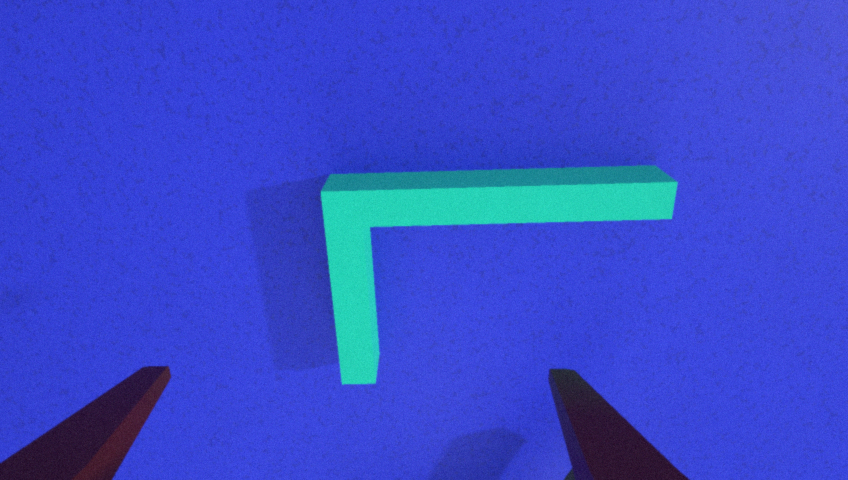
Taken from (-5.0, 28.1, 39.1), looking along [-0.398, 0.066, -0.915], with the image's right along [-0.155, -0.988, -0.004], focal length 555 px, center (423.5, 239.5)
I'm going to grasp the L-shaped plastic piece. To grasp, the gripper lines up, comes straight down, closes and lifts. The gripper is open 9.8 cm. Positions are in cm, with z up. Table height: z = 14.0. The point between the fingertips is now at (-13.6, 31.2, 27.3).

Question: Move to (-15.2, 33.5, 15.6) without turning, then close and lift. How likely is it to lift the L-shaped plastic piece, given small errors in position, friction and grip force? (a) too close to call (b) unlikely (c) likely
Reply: c

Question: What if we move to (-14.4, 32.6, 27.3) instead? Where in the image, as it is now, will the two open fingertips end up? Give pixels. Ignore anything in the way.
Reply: (130, 404) and (497, 407)

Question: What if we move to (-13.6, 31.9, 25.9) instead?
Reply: (167, 343) and (513, 345)

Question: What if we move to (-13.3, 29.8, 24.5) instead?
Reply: (253, 301) and (577, 303)

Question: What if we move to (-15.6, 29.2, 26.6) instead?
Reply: (273, 405) and (619, 407)

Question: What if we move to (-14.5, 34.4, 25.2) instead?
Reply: (109, 366) and (431, 368)

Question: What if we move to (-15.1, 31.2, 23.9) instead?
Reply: (230, 345) and (530, 347)

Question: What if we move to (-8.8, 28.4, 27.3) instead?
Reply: (219, 183) and (661, 185)
